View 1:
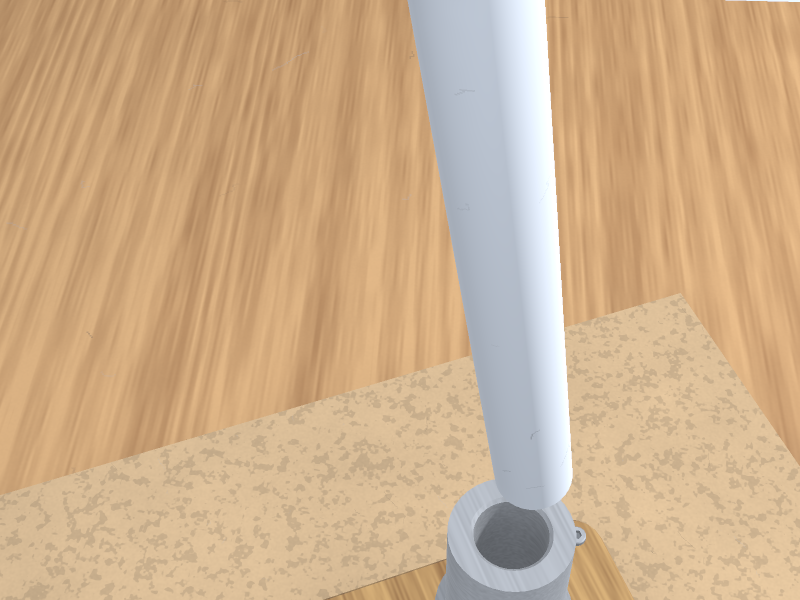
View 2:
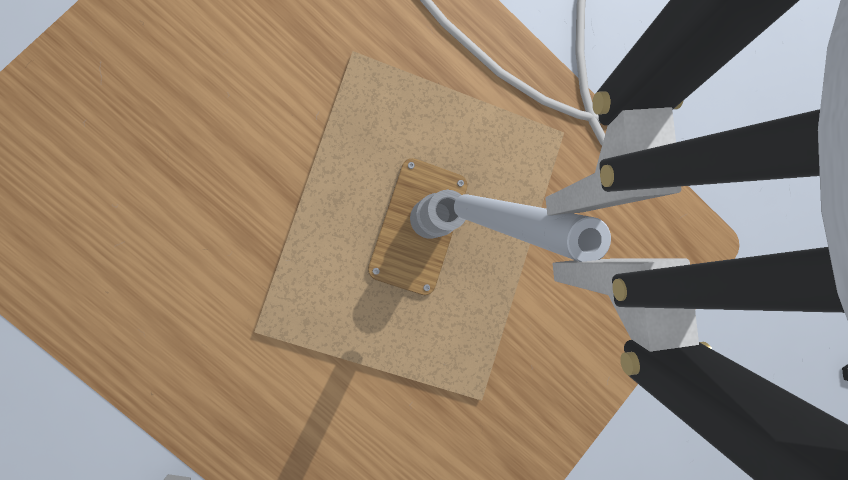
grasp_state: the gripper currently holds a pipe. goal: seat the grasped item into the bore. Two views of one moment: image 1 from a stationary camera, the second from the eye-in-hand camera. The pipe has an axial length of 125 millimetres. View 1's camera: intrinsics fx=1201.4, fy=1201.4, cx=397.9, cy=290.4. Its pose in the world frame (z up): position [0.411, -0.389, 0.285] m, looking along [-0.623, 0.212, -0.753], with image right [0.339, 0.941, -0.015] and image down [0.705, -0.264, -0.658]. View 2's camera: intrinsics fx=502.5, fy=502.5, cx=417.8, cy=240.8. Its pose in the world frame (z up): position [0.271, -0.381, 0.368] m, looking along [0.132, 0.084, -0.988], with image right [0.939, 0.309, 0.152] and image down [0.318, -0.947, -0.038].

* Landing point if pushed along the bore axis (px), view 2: [454, 211]
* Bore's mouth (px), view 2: [448, 209]
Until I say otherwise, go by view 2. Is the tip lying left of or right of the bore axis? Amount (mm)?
Right, 3.8 mm
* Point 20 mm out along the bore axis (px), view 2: [456, 206]
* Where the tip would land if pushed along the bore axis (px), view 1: [523, 550]
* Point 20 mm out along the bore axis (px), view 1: [518, 469]
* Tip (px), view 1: [533, 473]
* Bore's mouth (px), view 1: [511, 532]
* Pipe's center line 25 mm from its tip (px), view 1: [523, 396]
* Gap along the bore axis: 24.1 mm
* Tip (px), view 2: [465, 206]
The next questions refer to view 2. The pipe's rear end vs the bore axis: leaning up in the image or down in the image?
Down
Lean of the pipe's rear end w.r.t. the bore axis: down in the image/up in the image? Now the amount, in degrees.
Down, 10°
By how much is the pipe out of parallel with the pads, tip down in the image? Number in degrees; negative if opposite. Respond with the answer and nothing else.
-10
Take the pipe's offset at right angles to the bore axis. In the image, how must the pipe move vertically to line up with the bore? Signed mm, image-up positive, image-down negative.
+0.6 mm
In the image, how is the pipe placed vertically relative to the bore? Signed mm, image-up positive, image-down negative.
-0.6 mm
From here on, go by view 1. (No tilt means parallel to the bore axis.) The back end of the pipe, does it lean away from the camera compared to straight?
No
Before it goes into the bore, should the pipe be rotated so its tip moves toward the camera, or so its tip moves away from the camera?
It should be rotated so its tip moves toward the camera.
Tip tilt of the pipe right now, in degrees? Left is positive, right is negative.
-6°
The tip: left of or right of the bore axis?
Right
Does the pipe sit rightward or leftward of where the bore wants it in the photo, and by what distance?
Rightward, 2.4 mm
